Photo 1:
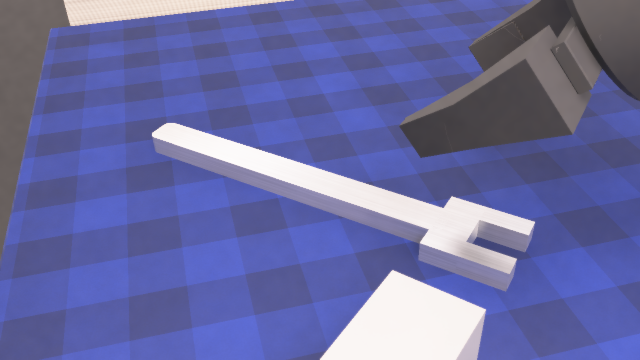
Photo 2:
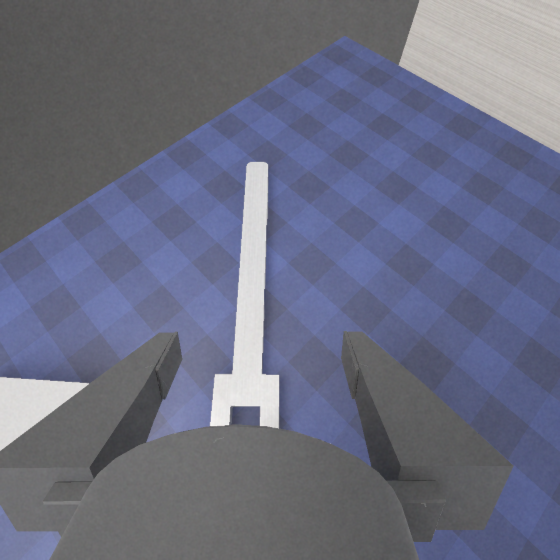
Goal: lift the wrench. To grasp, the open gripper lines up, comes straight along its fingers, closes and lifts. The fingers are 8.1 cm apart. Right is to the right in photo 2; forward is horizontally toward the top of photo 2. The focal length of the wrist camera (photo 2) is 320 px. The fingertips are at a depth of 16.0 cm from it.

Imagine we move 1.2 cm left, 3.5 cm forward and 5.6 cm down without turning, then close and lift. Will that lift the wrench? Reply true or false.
false

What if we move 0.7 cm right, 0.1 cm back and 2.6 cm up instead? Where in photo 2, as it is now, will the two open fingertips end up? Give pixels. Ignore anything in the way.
(178, 333) and (368, 332)

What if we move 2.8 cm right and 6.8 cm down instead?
(248, 368) and (365, 367)

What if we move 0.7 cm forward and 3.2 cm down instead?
(197, 345) and (332, 345)

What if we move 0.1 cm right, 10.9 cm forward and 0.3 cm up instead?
(203, 174) and (330, 173)
